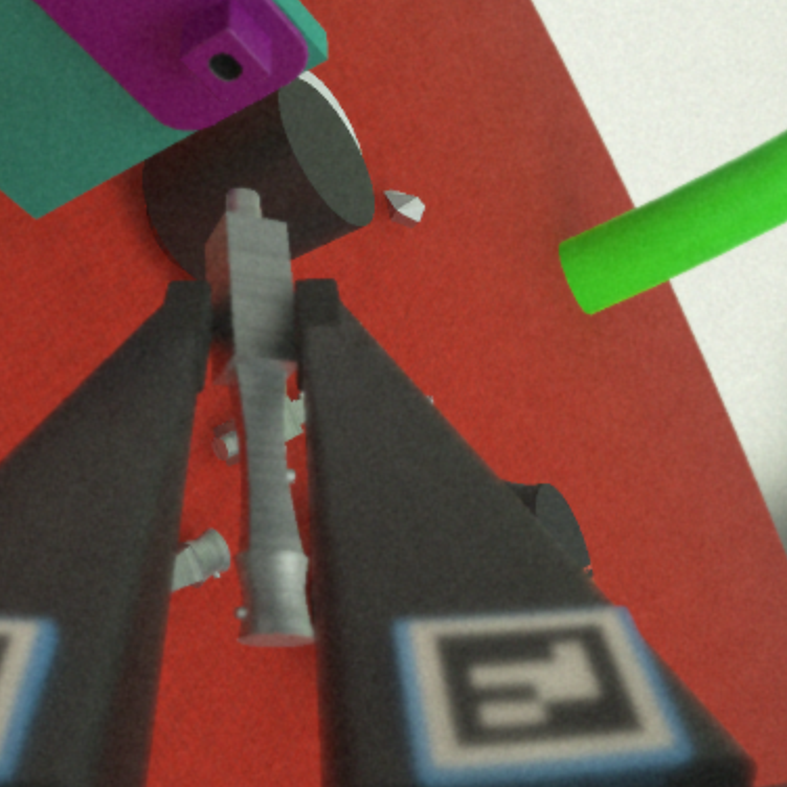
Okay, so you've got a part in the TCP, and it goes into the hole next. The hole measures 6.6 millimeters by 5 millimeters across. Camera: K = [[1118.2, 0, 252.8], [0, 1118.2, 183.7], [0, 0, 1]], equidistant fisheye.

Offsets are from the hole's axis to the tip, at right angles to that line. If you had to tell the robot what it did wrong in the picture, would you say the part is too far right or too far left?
I'd say it's too far right.

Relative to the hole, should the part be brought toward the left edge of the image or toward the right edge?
It should be brought toward the left edge.

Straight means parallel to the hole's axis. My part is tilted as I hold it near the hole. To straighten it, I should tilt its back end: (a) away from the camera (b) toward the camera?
b

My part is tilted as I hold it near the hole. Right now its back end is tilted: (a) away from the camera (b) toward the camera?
a

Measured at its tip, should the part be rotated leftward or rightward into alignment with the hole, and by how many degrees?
Rightward, 5°

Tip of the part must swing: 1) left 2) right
2

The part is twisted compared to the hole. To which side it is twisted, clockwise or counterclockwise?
Counterclockwise

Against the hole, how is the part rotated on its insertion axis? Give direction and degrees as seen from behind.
Anticlockwise 31°

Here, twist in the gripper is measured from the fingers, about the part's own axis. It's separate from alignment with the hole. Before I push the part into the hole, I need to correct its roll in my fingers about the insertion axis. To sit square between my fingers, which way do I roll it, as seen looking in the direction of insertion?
Counterclockwise

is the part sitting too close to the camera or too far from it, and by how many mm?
too far from the camera, 5 mm

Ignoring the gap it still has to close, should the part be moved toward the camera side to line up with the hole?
Yes
